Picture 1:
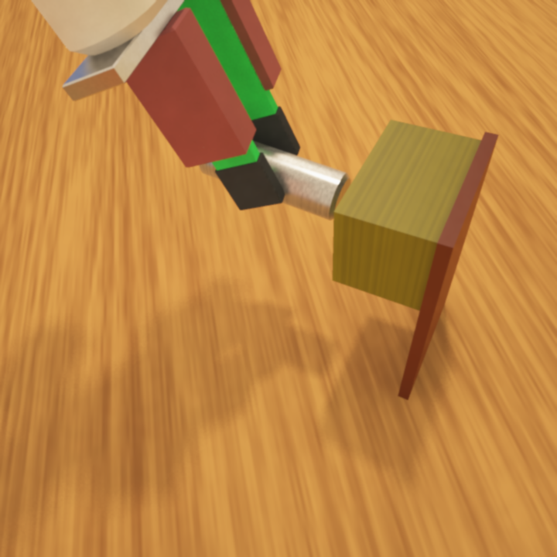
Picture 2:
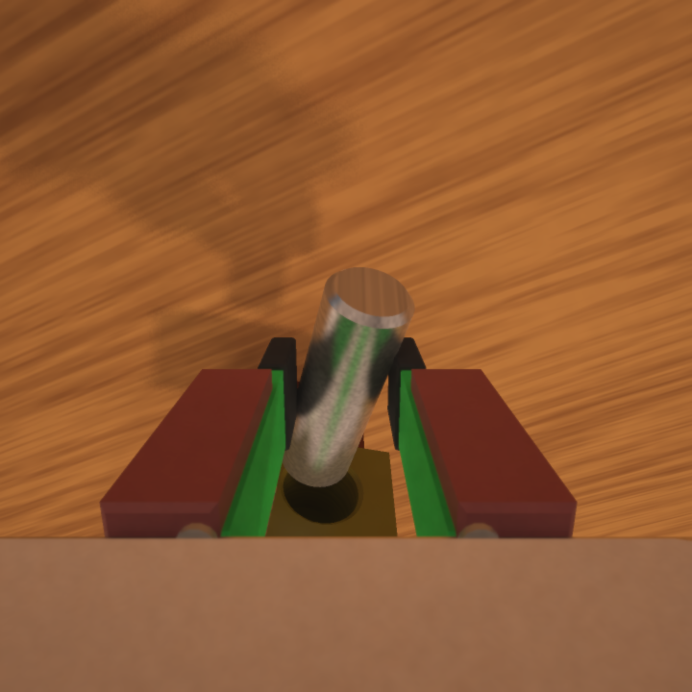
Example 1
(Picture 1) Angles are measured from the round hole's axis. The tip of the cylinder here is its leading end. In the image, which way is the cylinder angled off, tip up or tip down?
Tip down

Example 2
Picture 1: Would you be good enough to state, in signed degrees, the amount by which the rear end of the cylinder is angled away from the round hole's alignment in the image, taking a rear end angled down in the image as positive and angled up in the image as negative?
-3°

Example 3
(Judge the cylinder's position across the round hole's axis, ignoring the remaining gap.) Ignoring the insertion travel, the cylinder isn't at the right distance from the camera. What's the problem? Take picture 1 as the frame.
It's too close to the camera.

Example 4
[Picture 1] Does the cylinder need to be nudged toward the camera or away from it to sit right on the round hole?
Away from it

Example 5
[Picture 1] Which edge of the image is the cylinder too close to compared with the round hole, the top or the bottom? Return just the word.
bottom

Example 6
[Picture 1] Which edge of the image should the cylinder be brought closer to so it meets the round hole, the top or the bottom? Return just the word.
top

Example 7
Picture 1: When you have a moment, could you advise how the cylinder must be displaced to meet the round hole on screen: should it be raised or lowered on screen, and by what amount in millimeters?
Raised, 5.6 mm

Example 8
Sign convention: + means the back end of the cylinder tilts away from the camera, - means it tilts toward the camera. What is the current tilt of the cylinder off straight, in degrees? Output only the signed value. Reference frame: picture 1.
-4
